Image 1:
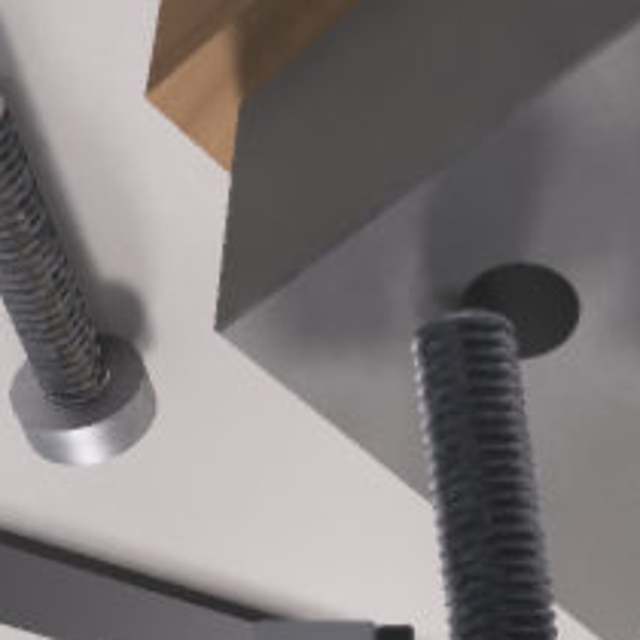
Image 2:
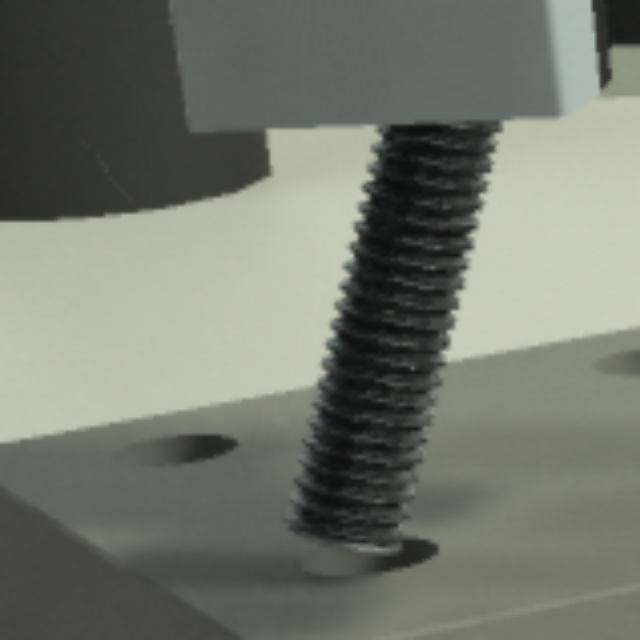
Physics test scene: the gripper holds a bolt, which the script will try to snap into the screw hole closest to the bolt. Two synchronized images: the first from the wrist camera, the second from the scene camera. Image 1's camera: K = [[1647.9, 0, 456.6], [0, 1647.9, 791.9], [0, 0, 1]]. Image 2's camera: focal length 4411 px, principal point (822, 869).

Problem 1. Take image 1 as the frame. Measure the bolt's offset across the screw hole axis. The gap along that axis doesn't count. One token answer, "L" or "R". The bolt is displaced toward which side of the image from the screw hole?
L

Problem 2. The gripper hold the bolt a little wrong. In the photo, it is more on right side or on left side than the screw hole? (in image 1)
Left side

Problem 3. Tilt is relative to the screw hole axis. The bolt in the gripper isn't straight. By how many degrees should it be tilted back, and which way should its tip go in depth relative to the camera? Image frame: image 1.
18.5°, tip away from the camera

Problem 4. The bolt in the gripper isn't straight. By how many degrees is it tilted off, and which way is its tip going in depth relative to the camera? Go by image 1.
18.5°, tip toward the camera

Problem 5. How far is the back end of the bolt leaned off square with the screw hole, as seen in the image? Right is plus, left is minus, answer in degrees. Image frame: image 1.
6.0°

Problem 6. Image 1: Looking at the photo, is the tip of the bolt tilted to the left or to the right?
To the left.

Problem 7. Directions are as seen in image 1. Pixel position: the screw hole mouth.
(518, 312)

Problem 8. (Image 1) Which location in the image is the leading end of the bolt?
(463, 334)

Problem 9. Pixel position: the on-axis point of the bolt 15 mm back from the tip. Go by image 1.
(487, 518)

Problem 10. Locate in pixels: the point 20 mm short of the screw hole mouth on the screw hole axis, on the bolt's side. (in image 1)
(525, 508)

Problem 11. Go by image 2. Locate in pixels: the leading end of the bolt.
(342, 537)

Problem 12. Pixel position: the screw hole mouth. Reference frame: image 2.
(367, 555)

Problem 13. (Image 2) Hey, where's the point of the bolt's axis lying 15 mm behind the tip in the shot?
(395, 313)

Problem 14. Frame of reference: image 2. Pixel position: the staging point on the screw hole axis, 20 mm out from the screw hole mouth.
(332, 253)

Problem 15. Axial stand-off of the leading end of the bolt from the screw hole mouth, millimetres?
2 mm

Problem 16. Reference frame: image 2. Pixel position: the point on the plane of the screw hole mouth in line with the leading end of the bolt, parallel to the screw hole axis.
(346, 573)

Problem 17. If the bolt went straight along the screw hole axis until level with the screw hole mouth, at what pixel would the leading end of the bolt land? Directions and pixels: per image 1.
(463, 312)
